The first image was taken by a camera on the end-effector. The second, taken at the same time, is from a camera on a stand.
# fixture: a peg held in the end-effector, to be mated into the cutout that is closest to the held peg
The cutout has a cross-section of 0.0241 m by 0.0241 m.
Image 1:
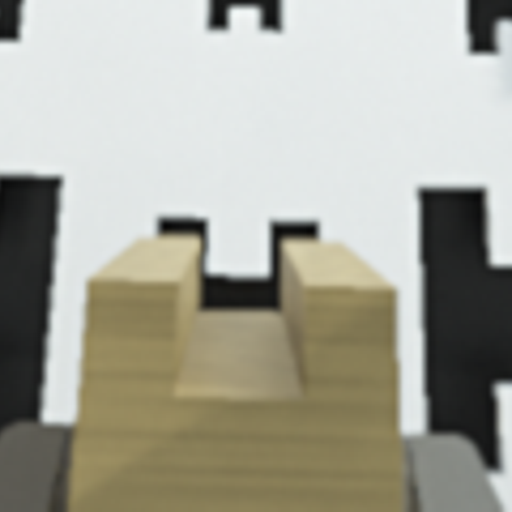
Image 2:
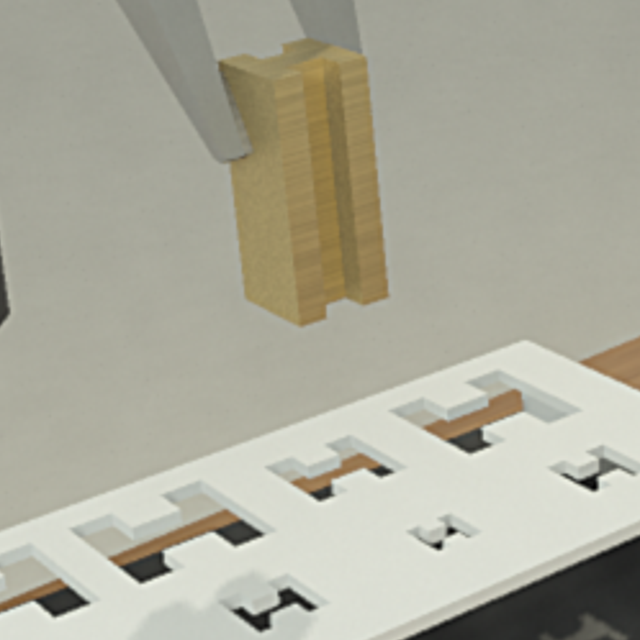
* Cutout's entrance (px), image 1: (236, 317)
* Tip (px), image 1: (238, 362)
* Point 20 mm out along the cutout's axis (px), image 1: (235, 336)
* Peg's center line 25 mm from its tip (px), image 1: (237, 402)
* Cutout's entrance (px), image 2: (335, 467)
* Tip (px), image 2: (316, 298)
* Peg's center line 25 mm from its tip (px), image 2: (305, 193)
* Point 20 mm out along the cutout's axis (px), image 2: (327, 387)
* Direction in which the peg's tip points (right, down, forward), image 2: [0.08, 0.95, 0.32]
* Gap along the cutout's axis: 42 mm
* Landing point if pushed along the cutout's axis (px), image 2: (334, 467)
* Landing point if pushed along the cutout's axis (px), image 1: (238, 317)
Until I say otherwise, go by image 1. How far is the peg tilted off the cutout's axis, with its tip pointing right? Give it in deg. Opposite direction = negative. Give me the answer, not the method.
0
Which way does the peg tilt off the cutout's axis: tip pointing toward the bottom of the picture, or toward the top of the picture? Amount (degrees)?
0°
